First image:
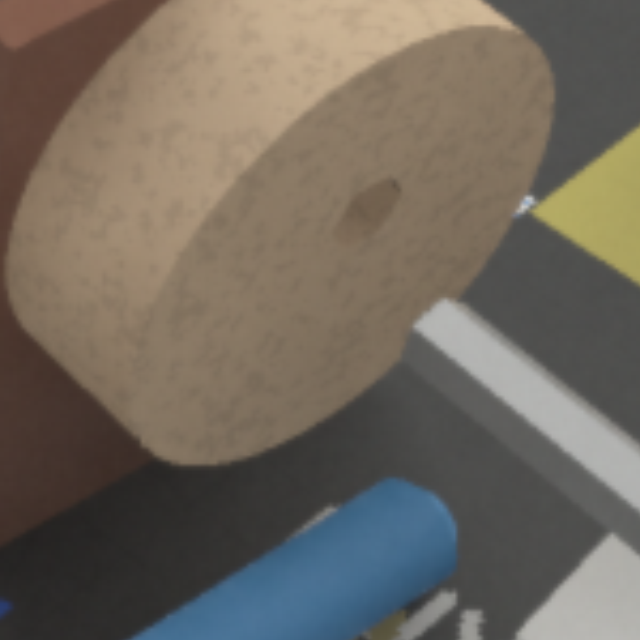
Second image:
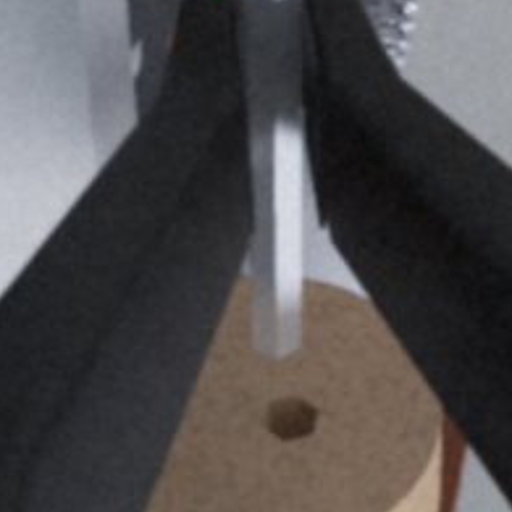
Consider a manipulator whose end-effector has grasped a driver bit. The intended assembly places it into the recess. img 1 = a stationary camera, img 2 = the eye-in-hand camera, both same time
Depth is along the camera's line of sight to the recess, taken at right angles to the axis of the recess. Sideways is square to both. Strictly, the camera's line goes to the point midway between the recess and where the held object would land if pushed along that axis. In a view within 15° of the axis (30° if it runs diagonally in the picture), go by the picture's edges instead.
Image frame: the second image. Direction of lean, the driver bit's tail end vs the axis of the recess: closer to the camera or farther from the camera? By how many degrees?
Closer, 1°
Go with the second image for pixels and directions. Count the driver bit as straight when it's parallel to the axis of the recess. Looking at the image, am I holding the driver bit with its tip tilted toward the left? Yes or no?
Yes
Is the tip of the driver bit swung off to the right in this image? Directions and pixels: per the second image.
No.
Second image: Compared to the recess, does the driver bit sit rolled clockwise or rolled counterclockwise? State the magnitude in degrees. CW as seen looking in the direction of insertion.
Counterclockwise, 18°
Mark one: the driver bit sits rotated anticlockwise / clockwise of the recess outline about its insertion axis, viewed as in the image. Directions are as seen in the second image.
anticlockwise
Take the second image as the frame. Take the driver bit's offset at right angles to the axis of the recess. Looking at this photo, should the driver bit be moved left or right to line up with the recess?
It should be moved right.
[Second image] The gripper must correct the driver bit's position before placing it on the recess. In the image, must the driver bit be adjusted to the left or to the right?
To the right
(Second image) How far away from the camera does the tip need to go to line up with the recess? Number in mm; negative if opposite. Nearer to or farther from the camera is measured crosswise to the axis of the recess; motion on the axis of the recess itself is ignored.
-3.4
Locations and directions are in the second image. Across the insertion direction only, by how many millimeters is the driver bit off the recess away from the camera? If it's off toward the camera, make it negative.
+3.4 mm
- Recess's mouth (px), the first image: [367, 213]
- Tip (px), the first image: [428, 328]
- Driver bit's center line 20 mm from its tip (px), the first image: [619, 483]
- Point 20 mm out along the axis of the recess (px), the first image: [546, 367]
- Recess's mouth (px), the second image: [290, 418]
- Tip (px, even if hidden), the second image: [275, 340]
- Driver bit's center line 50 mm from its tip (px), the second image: [273, 27]
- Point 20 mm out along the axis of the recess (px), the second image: [285, 307]
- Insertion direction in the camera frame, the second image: [0.05, 0.84, 0.55]
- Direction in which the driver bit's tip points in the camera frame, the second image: [0.02, 0.82, 0.57]
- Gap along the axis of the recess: 10.6 mm
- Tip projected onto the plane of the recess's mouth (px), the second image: [278, 397]
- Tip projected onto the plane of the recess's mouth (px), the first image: [336, 247]
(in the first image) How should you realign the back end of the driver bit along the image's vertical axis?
Tilt it down
